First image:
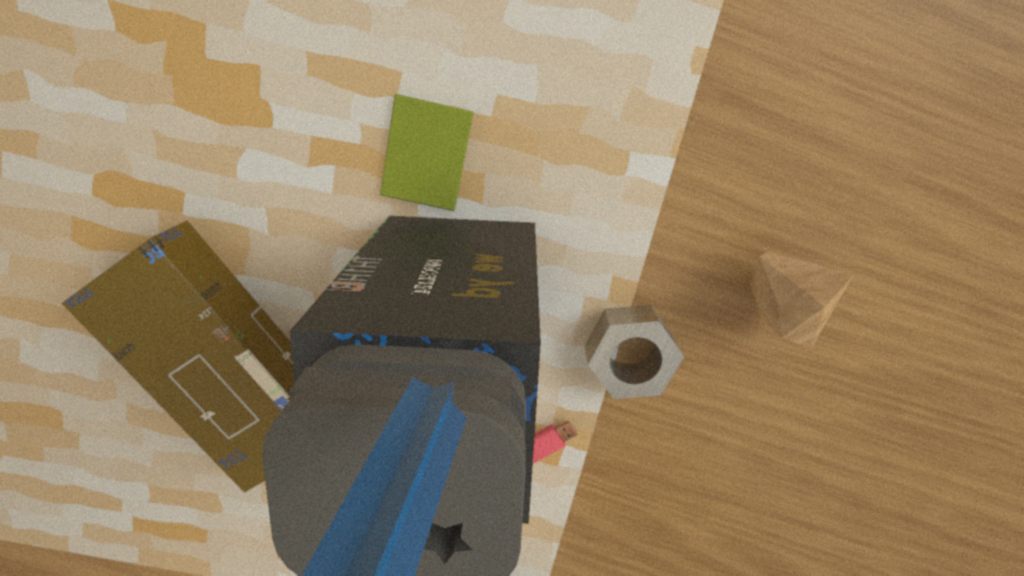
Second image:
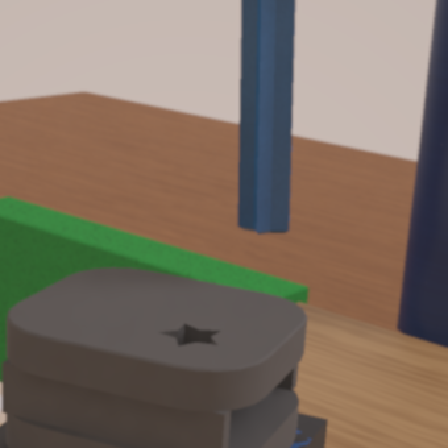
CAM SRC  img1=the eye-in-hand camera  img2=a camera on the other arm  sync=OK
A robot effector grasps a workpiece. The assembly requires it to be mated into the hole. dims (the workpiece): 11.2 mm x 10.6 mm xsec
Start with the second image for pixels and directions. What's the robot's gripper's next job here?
Swing the workpiece's rear end 3 degrees right and 4 degrees to the near side, pivoting on its tip. Shift the workpiece 12.7 mm left and 36.6 mm to the near side. Then slide it straight in.
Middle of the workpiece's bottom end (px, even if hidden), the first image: [434, 403]
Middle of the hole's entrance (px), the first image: [444, 541]
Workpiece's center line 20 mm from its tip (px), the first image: [402, 475]
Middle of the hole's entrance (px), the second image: [192, 335]
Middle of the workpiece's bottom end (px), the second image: [266, 230]
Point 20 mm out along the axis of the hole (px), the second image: [198, 229]
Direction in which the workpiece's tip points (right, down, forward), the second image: [0.00, 0.96, 0.28]
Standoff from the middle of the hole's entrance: 10.5 mm
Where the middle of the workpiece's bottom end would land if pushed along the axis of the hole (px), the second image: [262, 278]
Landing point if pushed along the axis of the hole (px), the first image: [442, 372]
